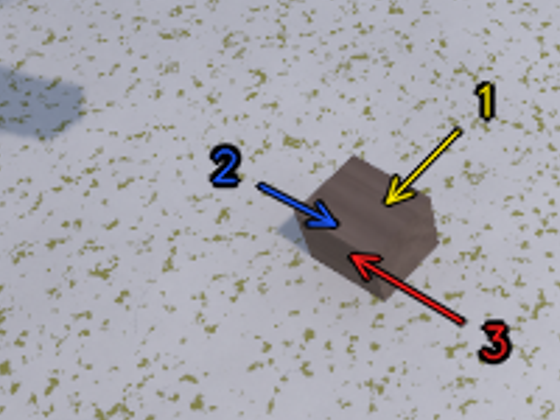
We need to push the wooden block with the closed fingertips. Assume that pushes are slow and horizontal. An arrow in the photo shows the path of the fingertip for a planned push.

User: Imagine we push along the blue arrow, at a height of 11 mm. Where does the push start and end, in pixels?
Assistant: From (260, 186) to (333, 224)

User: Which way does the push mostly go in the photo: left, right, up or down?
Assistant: right

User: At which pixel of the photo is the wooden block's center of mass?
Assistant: (369, 228)

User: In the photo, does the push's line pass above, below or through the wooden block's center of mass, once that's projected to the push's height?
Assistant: Below it

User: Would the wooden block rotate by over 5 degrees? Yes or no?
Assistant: Yes
